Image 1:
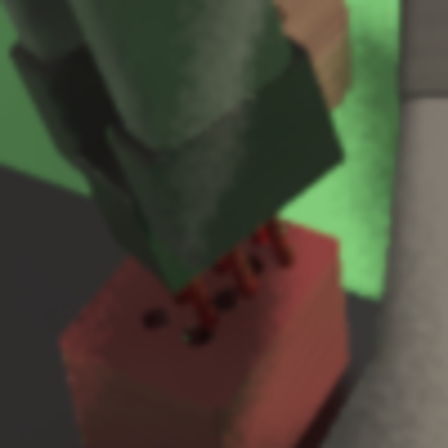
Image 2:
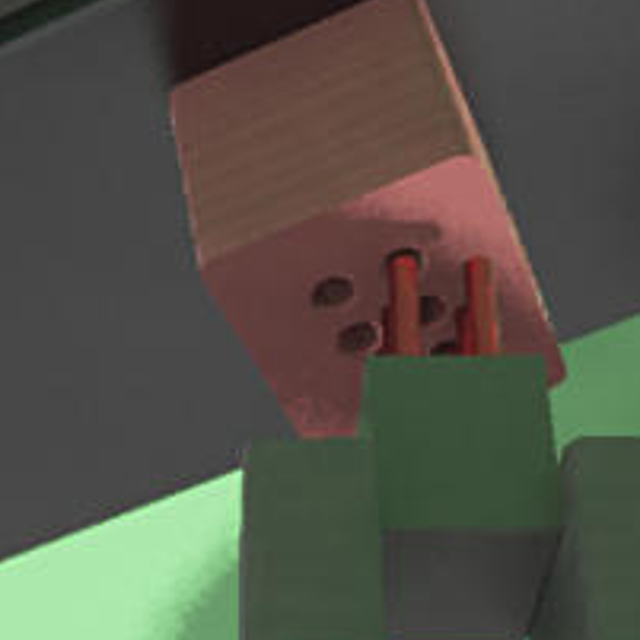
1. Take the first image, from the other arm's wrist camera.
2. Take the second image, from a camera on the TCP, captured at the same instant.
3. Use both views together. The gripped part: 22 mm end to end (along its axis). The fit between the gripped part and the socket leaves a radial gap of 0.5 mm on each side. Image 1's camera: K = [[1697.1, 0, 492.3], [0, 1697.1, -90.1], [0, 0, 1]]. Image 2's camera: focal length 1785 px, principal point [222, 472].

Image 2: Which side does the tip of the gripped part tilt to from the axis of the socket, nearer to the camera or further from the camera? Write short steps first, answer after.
If it were straight, the gripped part would be seen about 46° from end-on
It's seen about 54° from end-on
Its rear end leans 54 - 46 = 8° further from the camera, so its tip points nearer to the camera
Final answer: Nearer

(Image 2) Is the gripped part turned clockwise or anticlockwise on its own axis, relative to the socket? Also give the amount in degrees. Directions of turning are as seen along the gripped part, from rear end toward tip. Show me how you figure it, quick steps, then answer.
Across its tip, its midline runs from [384, 311] to [478, 311]
Matched to the socket, that would run from [387, 322] to [476, 300]
So it's rolled about 23° clockwise
Final answer: 23° clockwise

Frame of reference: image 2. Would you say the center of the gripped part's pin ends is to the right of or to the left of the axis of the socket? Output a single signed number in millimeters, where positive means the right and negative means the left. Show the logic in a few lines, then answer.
Tip at [431, 311], socket at [393, 326]
Gap along the axis ≈ 1.5 mm
Pushed straight in, it lands at [427, 296]
Its miss has a component of 40.7 px to the right
Scale that way ≈ 14.33 px/mm
Offset = 40.7 / 14.33 = 2.8 mm
Final answer: 2.8

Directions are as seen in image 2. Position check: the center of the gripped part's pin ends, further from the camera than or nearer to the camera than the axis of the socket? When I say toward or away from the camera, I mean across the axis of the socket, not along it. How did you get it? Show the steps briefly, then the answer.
Image 2: tip at [431, 311], socket at [393, 326]
Image 1: tip at [236, 280], socket at [204, 290]
Let g be the gap along the axis, d the offset away from image 2's camera, and s the offset to the right in image 2
s ≈ 2.8 mm
In image 2 it looks -0.3 mm out along the axis: 0.72 g + 0.69 d - 0.01 s = -0.3
In image 1 it looks 0.5 mm out along the axis: 0.67 g - 0.52 d - 0.53 s = 0.5
Solving: g = 1.5 mm, d = -1.9 mm
Final answer: Nearer

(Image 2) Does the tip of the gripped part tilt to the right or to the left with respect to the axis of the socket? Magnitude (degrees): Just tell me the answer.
10° right

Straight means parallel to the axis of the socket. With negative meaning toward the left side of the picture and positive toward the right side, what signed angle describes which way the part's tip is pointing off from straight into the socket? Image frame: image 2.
+10°
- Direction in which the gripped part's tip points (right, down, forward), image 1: [0.20, 0.79, 0.58]
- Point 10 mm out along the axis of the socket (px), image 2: [422, 430]
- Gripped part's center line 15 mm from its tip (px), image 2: [447, 497]
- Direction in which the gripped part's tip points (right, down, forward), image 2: [-0.01, -0.85, 0.52]
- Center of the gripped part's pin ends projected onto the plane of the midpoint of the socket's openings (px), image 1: [237, 289]

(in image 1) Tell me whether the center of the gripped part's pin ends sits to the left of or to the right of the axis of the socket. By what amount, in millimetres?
3.4 mm right
